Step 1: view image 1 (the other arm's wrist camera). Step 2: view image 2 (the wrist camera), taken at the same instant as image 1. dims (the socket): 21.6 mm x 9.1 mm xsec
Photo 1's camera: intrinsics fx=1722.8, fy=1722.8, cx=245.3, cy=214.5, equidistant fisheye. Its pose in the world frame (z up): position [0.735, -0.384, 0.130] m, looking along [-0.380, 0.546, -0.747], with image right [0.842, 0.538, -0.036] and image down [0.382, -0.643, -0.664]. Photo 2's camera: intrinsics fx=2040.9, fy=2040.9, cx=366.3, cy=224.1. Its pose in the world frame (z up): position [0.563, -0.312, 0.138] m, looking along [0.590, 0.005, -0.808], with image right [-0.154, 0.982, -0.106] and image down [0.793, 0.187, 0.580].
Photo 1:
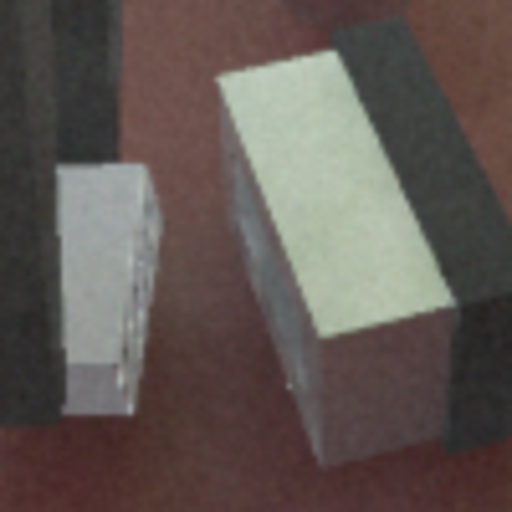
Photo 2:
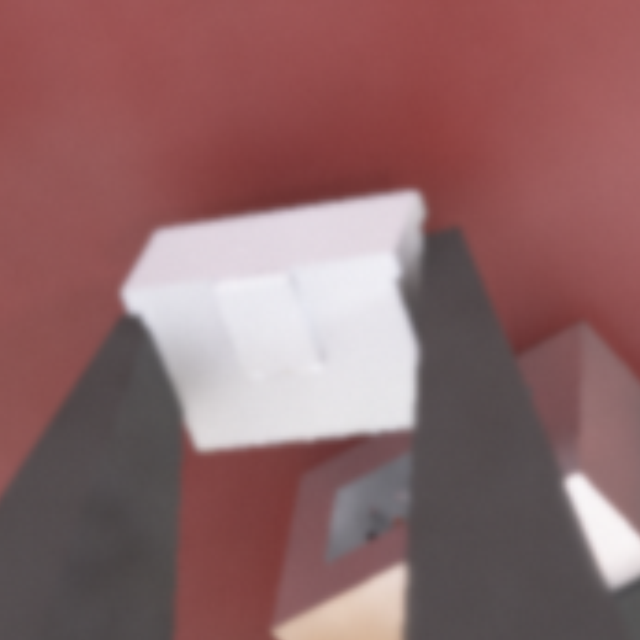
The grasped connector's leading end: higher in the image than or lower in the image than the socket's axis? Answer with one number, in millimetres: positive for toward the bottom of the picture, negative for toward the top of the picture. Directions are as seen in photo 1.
-1.0
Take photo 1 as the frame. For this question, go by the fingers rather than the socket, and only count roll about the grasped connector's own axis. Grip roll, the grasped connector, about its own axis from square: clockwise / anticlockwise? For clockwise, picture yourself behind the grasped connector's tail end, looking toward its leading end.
clockwise
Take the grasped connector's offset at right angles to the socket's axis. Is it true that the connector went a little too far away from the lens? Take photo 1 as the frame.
No
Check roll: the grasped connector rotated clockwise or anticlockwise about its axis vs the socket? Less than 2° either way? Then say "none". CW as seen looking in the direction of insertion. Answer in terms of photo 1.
clockwise
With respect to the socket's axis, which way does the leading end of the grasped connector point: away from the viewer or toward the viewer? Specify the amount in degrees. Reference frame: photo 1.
18° toward
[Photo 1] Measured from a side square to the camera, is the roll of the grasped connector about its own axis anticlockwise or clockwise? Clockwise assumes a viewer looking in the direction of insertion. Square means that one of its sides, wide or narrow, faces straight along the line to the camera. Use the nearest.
anticlockwise
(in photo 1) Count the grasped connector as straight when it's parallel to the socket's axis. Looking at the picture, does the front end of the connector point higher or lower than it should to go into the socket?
lower
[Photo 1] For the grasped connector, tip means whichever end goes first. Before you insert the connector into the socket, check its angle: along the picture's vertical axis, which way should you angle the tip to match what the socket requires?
Up
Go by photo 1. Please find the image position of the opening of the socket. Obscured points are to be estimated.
x=268, y=269
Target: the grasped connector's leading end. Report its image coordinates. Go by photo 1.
x=140, y=288
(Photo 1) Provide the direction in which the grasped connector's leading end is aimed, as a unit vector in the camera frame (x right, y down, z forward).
[0.99, 0.00, -0.16]
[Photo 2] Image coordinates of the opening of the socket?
x=428, y=475
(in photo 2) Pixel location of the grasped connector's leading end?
x=331, y=407
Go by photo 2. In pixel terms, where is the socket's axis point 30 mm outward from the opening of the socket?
x=190, y=239
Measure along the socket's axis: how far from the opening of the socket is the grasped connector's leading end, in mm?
11.8 mm
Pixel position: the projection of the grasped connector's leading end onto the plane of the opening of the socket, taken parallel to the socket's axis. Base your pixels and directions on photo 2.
x=421, y=496
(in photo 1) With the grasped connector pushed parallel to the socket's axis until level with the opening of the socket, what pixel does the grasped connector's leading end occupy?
x=268, y=257
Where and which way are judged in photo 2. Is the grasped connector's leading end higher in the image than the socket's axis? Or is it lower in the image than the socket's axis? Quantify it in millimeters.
1.6 mm lower
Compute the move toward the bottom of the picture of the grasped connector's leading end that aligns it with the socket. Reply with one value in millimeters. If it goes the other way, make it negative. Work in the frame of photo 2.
-1.6
